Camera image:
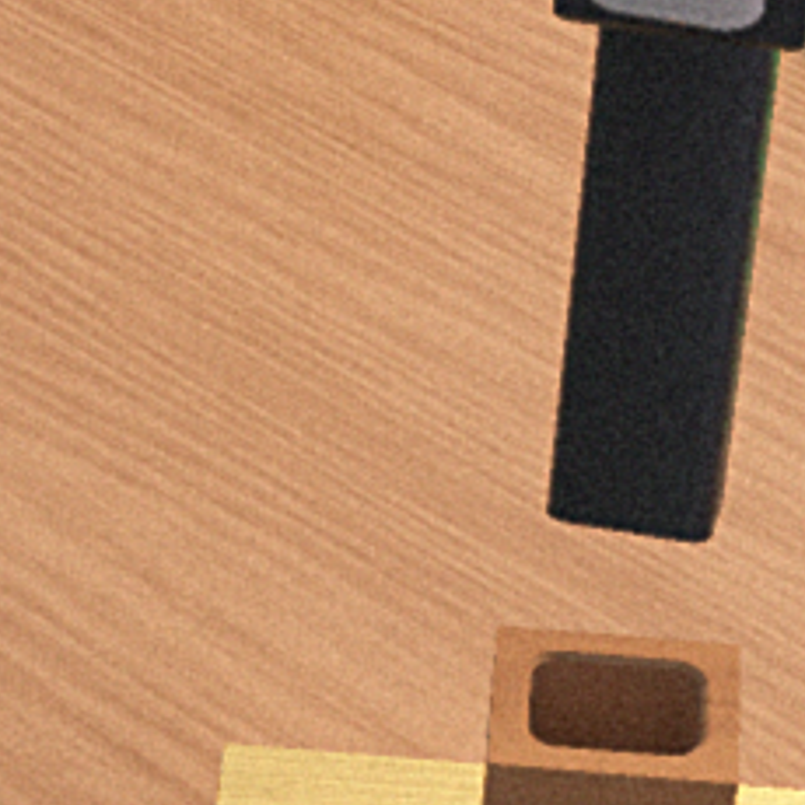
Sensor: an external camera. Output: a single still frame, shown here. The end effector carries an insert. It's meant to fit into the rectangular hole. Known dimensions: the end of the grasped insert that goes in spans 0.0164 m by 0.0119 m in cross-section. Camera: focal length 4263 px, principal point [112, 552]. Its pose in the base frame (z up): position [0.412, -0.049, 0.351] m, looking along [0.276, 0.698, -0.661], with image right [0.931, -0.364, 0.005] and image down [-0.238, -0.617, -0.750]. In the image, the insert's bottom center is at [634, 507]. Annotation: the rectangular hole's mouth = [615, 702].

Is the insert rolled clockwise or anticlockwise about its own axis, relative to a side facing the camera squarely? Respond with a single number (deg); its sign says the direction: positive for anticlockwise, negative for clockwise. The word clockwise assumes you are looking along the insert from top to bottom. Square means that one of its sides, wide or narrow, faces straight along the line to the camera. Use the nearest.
-6

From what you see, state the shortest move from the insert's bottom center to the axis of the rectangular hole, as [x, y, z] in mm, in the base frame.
[0.4, 0.0, 0.0]

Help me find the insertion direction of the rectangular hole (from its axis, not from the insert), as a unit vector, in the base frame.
[0.00, 0.00, -1.00]

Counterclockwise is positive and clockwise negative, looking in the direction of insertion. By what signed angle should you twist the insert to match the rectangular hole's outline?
+9°

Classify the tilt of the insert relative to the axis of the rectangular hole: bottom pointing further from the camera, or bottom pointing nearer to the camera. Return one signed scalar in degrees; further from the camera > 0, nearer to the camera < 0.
-14

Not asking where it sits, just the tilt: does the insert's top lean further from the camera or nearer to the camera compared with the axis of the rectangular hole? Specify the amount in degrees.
further, 14°

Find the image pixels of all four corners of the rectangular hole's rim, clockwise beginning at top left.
[532, 652], [702, 666], [701, 754], [526, 739]

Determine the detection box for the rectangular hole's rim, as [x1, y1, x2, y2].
[526, 652, 702, 754]

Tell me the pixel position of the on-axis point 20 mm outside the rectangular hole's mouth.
[632, 556]

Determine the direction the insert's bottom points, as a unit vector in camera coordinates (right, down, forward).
[-0.05, 0.89, 0.46]

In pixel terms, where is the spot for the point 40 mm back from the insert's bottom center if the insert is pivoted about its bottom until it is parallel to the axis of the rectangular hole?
[671, 177]

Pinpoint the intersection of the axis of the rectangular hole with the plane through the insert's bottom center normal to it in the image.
[637, 506]

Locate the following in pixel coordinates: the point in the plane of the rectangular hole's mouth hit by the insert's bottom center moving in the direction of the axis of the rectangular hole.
[612, 703]
